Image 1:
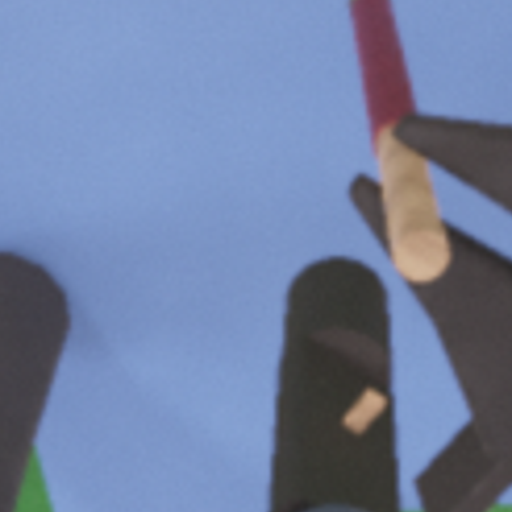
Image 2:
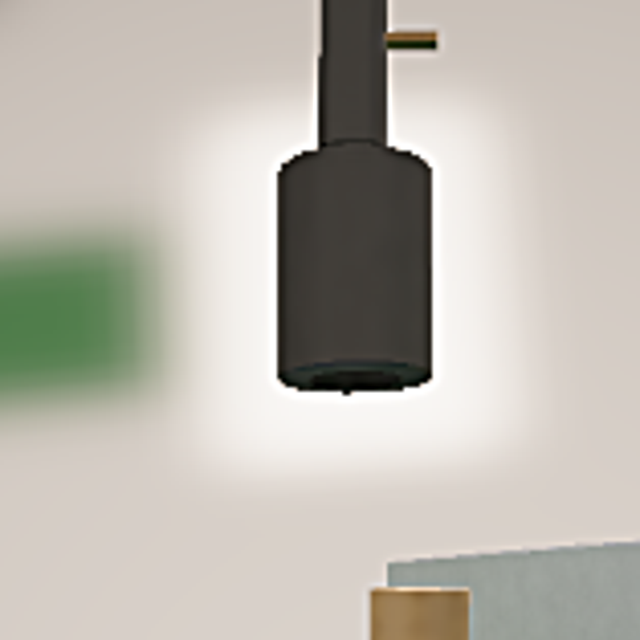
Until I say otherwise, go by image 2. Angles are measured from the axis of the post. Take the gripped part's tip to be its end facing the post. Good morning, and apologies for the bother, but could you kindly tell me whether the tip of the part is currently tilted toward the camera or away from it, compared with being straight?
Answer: Toward

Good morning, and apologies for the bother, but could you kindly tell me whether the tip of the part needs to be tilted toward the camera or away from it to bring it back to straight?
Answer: Away

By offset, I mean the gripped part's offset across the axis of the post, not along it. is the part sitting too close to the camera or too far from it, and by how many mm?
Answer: too far from the camera, 11.6 mm

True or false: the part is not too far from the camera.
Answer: False

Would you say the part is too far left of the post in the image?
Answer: Yes

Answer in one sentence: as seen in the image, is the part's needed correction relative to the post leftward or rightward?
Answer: Its needed correction is rightward.

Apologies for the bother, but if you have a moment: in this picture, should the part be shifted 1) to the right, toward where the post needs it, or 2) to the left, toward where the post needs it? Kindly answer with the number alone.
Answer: 1
